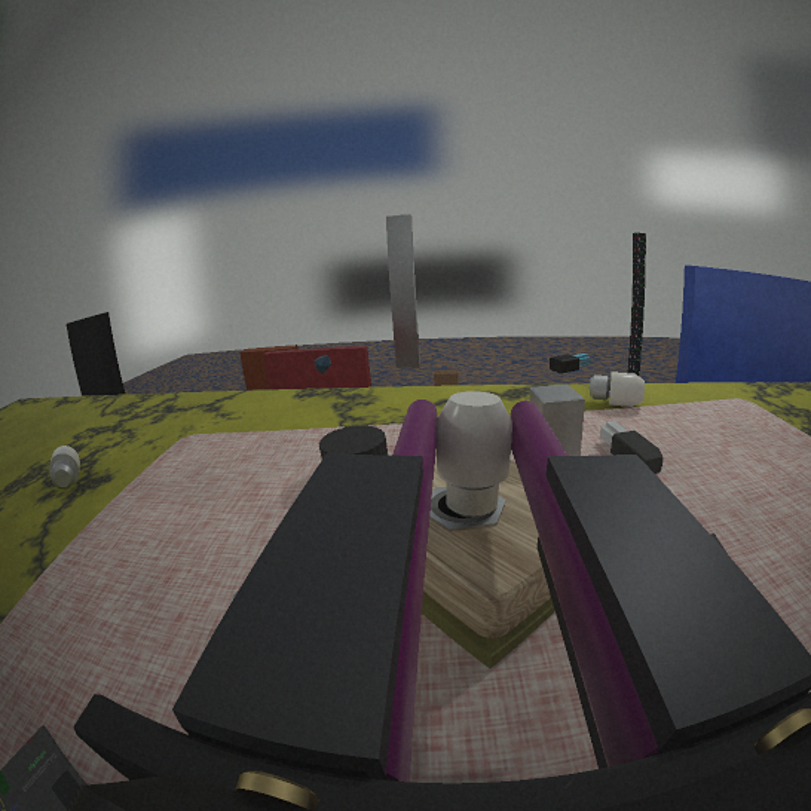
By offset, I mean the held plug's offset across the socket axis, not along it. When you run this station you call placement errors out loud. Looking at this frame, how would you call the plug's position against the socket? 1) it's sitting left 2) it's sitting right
2

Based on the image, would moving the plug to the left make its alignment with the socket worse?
No

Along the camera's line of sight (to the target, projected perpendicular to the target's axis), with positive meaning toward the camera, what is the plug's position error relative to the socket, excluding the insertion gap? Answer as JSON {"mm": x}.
{"mm": 2}

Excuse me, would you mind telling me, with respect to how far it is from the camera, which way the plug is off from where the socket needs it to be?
Too near the camera

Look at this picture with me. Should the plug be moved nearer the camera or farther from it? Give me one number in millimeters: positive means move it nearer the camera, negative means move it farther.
-2 mm
